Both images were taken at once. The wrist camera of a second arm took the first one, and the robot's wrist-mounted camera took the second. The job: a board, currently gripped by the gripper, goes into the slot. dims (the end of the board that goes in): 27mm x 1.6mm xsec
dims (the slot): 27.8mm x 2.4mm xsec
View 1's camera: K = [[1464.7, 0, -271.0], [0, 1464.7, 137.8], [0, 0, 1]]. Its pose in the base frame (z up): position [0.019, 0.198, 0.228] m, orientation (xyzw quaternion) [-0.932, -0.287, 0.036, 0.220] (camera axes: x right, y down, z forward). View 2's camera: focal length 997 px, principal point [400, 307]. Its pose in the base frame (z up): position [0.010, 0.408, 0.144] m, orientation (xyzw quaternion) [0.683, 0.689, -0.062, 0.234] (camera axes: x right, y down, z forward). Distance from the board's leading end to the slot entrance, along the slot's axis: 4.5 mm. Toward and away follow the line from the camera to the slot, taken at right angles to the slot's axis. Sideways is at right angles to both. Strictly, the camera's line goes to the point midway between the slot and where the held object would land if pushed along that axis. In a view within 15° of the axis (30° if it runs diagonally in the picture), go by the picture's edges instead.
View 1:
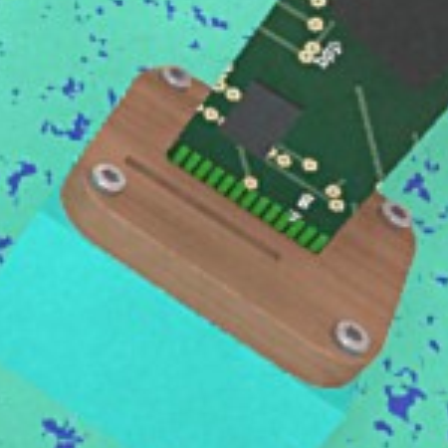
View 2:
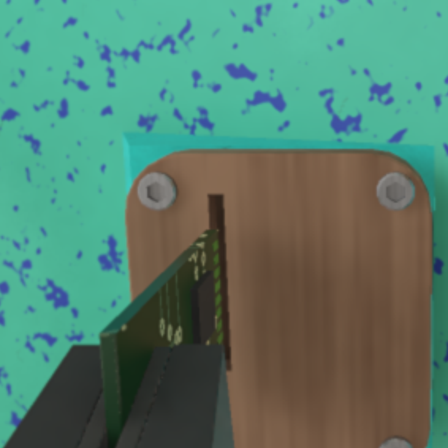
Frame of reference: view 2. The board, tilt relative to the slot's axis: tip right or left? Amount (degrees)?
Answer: 0 degrees
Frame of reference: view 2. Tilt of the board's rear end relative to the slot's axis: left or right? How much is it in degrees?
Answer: 0 degrees
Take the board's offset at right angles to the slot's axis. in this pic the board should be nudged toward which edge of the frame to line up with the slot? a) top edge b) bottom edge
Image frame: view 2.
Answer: a
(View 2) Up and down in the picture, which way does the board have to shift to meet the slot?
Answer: Up
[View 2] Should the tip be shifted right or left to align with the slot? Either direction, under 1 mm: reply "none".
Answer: none
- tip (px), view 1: [239, 203]
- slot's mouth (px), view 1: [201, 207]
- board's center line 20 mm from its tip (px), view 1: [312, 114]
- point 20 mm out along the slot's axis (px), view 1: [270, 120]
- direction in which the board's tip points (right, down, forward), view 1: [-0.29, 0.68, 0.67]
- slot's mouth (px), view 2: [220, 284]
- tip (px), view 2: [216, 318]
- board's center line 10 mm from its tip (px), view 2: [203, 337]
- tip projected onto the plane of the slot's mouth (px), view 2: [221, 310]
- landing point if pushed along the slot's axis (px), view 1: [224, 222]
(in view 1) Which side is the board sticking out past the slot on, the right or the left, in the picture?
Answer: right
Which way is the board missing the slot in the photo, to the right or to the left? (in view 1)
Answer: It's missing it to the right.
